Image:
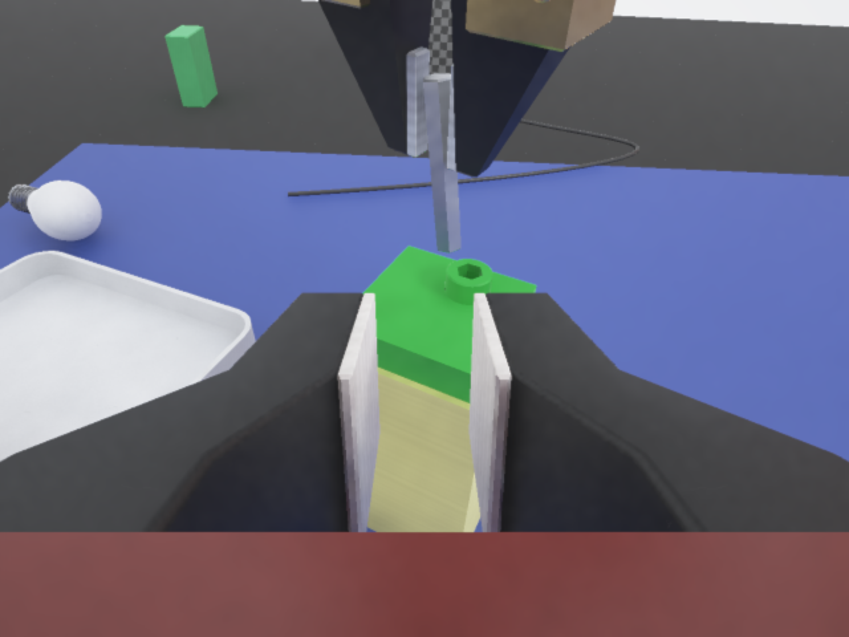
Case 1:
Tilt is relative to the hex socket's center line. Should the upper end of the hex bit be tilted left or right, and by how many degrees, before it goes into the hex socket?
Right, 7.7 degrees

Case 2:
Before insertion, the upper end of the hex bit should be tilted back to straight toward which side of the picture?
Right

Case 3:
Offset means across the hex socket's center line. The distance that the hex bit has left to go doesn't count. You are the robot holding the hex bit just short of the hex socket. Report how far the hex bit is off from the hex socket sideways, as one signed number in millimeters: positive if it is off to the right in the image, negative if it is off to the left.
-5.9 mm

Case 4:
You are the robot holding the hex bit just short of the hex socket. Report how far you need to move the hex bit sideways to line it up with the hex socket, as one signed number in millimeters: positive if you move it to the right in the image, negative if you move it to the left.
+5.9 mm

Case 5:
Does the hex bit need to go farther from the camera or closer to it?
Farther from the camera, by 6.1 mm.

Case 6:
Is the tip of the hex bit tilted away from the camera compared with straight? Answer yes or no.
no

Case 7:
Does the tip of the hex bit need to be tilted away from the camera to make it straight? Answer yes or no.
yes

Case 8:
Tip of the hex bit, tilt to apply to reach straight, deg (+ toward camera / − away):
-3.8°
